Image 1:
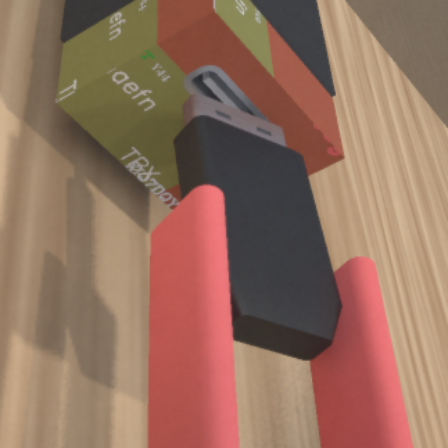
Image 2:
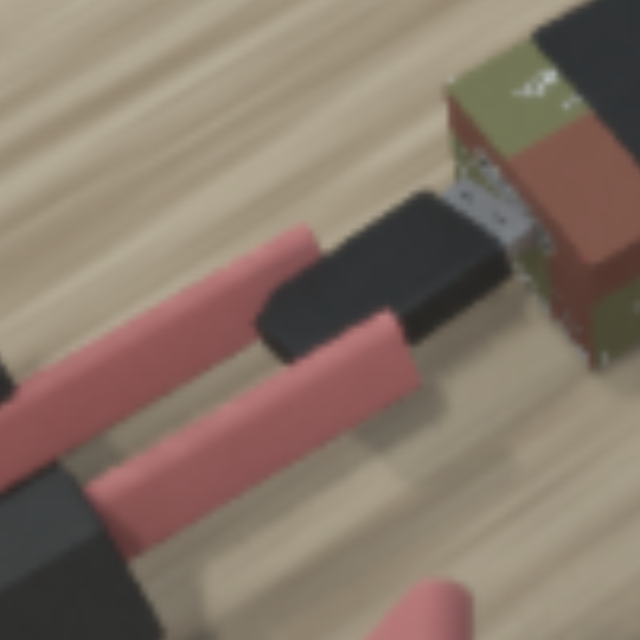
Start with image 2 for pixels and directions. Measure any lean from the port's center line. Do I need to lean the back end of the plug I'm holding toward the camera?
No.

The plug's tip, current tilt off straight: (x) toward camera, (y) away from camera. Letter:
y

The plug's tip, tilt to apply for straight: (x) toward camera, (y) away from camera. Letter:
x

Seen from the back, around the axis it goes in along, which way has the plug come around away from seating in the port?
Counterclockwise

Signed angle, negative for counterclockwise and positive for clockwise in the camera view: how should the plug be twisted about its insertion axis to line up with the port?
20°

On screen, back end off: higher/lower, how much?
Lower, 4°
